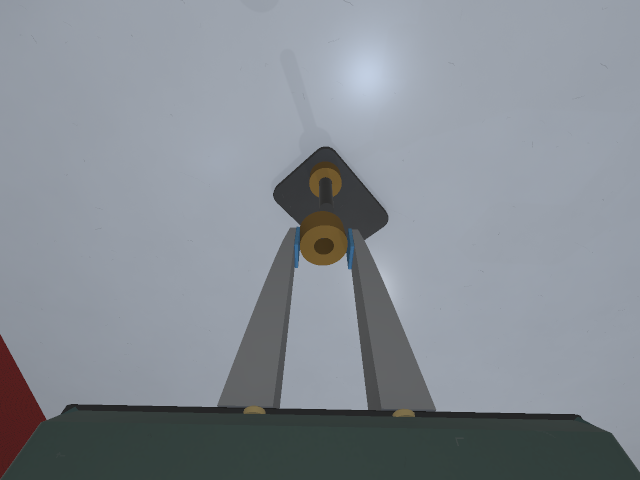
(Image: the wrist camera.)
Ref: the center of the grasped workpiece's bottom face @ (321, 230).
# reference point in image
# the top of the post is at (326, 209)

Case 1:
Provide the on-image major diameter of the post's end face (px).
15 px
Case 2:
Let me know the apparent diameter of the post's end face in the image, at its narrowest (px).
13 px
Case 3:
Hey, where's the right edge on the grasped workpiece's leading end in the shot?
(343, 229)
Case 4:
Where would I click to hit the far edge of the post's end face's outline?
(326, 216)
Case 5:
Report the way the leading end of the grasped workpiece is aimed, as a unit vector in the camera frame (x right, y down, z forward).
[-0.07, -0.53, 0.85]
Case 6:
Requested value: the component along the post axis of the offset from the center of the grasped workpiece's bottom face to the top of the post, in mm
26.3 mm
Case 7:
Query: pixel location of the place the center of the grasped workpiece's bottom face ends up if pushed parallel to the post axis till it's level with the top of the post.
(321, 209)
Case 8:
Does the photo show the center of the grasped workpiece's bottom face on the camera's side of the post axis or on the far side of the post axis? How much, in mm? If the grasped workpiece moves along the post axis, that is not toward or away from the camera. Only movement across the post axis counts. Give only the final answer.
Camera's side, 0.2 mm
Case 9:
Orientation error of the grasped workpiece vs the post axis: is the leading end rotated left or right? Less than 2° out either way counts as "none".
Left
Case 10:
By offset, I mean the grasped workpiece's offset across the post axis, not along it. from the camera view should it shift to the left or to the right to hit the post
to the right
